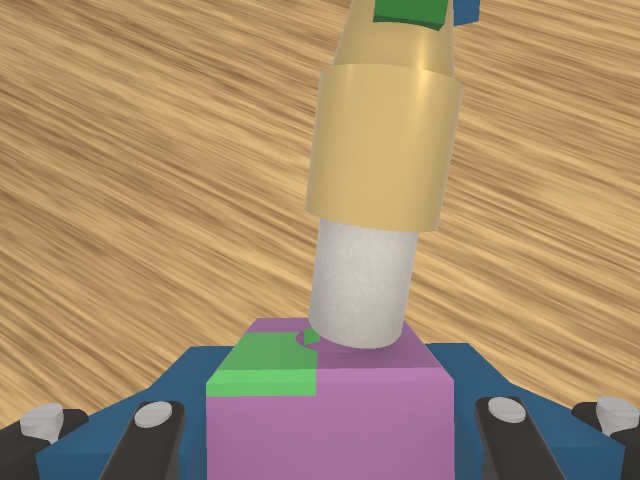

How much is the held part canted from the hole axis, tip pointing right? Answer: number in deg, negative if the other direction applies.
-8
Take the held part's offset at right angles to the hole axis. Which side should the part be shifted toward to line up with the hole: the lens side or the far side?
the far side
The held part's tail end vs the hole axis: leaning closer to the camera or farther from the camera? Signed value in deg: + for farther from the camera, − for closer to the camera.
-10
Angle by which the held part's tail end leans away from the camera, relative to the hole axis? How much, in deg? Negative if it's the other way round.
-10
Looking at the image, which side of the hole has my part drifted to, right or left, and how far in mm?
Right, 2 mm
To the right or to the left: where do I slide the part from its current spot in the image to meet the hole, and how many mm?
To the left, 2 mm
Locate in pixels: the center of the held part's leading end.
(354, 325)
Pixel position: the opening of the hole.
(342, 336)
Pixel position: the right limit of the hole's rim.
(390, 336)
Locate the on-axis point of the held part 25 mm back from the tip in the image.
(373, 192)
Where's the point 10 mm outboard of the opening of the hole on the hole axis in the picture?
(342, 286)
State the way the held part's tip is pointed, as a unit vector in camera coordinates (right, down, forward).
[-0.12, 0.97, 0.19]
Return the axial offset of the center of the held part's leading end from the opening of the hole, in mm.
4
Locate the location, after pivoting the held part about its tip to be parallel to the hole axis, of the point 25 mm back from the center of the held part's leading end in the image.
(352, 191)
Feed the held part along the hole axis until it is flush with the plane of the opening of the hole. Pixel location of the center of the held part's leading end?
(354, 344)
